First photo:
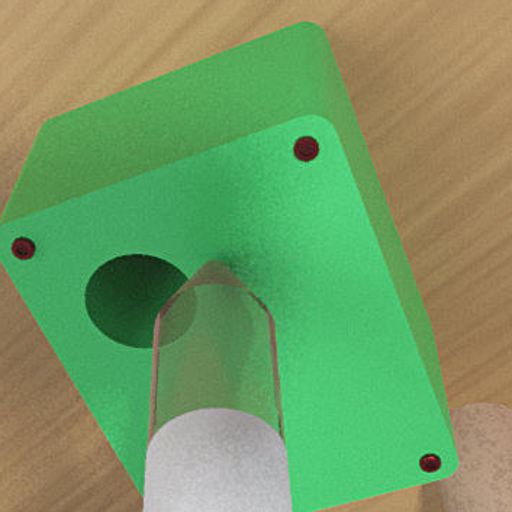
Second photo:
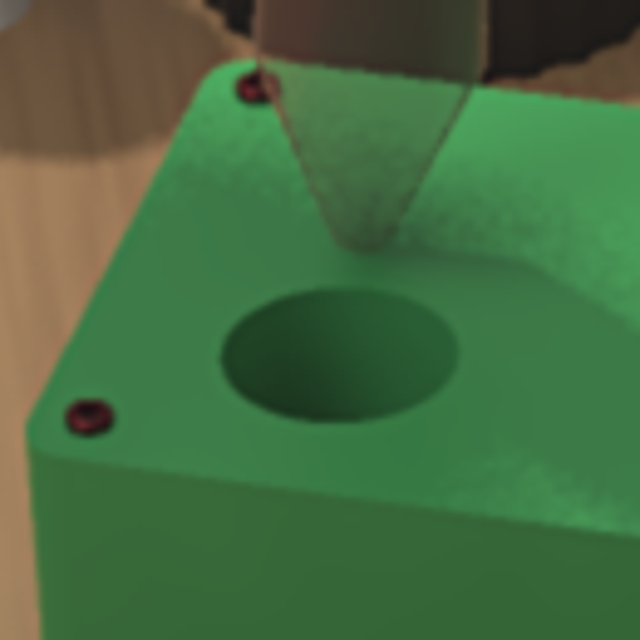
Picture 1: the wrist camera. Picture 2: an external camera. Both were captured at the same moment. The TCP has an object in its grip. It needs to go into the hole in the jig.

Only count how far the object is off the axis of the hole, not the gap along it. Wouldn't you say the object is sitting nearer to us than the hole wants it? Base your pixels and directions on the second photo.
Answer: No

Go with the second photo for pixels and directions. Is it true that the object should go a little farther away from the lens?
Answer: No

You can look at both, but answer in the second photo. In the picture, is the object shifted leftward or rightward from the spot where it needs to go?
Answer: It's shifted rightward.

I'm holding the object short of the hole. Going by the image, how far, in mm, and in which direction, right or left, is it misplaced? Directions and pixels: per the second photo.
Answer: 2 mm, right

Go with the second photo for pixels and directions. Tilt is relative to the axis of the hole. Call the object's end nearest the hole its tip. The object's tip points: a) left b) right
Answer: a

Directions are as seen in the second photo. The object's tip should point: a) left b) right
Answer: b

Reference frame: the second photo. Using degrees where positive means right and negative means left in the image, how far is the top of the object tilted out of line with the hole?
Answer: 4.1°
